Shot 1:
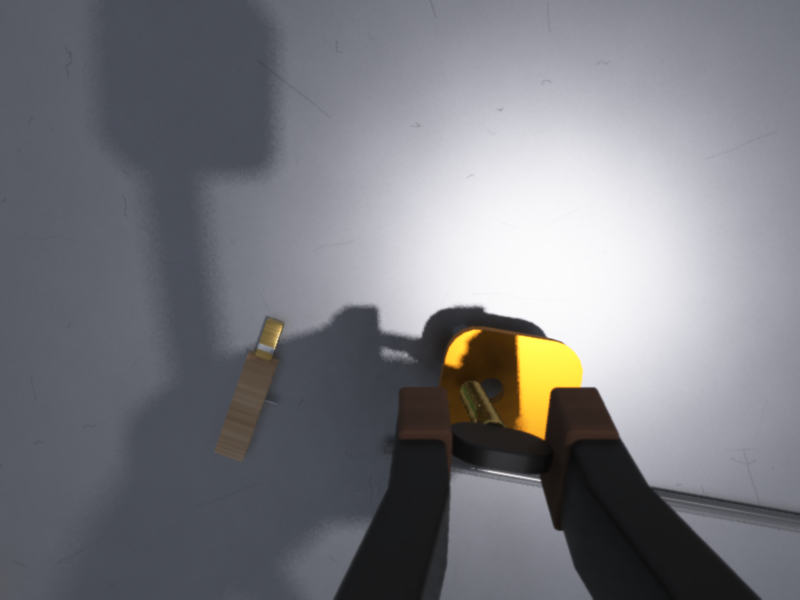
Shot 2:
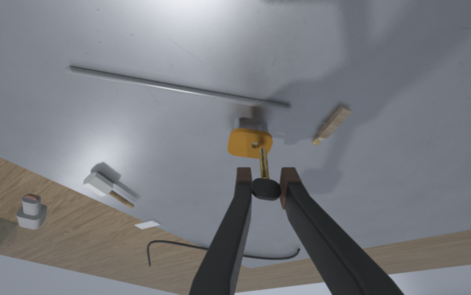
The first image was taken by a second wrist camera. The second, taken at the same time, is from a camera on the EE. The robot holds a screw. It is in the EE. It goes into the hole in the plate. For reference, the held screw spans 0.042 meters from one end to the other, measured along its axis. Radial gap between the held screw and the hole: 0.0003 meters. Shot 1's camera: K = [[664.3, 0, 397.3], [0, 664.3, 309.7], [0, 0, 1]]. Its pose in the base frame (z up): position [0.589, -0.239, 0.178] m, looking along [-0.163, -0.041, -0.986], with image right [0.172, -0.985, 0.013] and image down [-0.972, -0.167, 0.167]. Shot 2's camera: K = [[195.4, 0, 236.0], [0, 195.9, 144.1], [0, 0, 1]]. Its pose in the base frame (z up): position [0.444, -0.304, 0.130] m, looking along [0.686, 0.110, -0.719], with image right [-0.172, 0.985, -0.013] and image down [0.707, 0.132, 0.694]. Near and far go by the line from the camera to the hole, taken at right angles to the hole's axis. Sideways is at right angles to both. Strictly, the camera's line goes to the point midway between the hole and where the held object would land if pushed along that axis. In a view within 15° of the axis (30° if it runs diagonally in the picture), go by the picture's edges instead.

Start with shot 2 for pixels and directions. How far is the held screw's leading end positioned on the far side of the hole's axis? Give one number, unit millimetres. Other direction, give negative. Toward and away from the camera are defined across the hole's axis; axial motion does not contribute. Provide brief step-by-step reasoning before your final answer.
Shot 2: leading end at (262, 150), hole at (255, 145)
Shot 1: leading end at (471, 392), hole at (491, 391)
Let g be the gap along the axis, d the offset away from shot 2's camera, and s the offset to the right in shot 2
s ≈ 5.1 mm
In shot 2 it looks 3.7 mm out along the axis: 0.7 g + 0.71 d - 0.02 s = 3.7
In shot 1 it looks -1.8 mm out along the axis: 0.32 g - 0.89 d - 0.31 s = -1.8
Solving: g = 3.8 mm, d = 1.6 mm
So: +1.6
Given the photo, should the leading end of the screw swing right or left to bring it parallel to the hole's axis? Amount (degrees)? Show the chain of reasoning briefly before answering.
Leading end at (262, 150)
30 mm back along its center line: (265, 182)
If it were straight, that would be at (266, 182)
The difference has a component of 1.2 px left
At about 1.52 px/mm, that's 1.2 / 1.52 = 0.8 mm
Its back end leans asin(0.8 / 30) = 2° that way, so its leading end points right
So: 2° left
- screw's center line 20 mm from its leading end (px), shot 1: (485, 419)
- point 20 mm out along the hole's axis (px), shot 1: (505, 417)
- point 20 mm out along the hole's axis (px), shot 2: (257, 165)
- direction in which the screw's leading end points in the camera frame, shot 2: [0.04, -0.69, 0.72]
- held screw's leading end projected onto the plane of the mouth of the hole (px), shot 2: (262, 146)
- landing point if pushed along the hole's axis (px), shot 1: (469, 387)
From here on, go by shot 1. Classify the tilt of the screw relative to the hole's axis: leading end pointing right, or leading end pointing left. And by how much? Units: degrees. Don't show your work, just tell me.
1° left
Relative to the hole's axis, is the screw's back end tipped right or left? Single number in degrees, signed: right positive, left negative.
+1
